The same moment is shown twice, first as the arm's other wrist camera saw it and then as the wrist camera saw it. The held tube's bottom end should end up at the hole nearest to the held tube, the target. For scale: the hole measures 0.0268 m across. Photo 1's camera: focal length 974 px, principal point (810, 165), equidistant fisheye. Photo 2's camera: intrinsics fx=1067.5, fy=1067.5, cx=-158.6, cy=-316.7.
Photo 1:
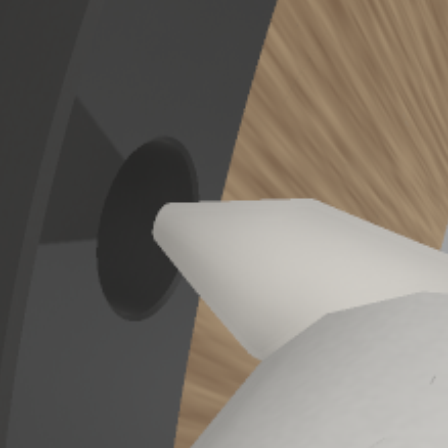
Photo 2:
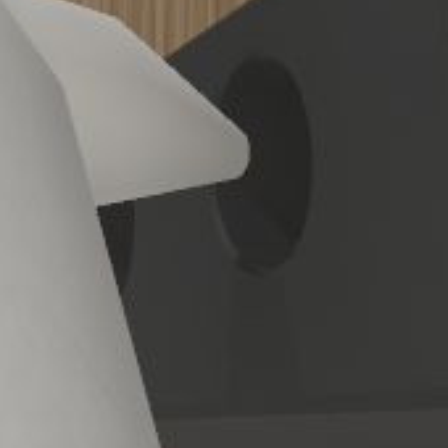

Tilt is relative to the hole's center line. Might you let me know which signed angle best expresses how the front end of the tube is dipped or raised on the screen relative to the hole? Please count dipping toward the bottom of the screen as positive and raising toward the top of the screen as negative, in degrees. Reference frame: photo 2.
+6.5°

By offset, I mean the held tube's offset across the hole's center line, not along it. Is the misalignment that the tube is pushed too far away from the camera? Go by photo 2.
Yes

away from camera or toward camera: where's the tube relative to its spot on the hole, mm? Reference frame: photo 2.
away from camera, 1.6 mm

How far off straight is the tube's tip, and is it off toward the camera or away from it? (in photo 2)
7.0°, away from the camera
